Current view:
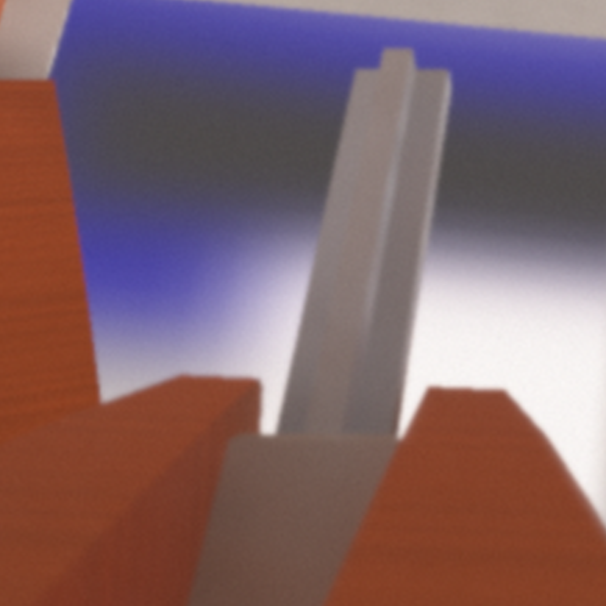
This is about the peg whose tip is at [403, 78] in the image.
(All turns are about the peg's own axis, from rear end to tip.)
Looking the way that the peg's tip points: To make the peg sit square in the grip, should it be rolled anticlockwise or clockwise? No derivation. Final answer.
Clockwise
